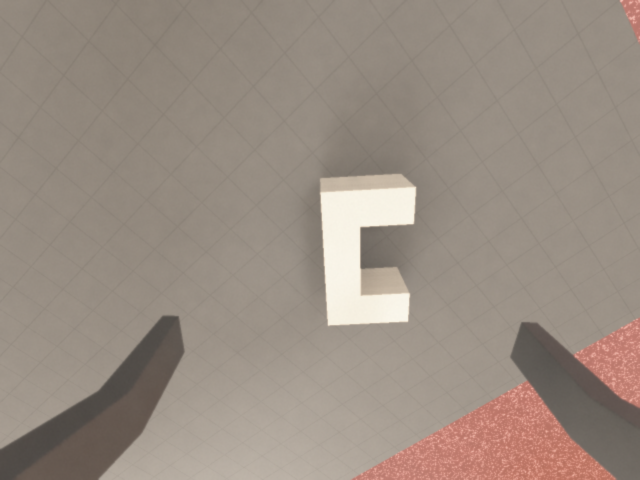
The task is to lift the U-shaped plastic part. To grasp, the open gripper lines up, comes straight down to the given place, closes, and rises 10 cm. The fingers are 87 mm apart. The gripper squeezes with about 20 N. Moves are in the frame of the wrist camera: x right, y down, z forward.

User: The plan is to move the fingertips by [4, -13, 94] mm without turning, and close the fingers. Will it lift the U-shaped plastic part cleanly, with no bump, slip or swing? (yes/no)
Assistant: yes

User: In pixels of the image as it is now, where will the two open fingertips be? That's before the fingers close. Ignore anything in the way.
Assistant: [261, 261] and [421, 264]

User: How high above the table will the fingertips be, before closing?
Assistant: 13 mm
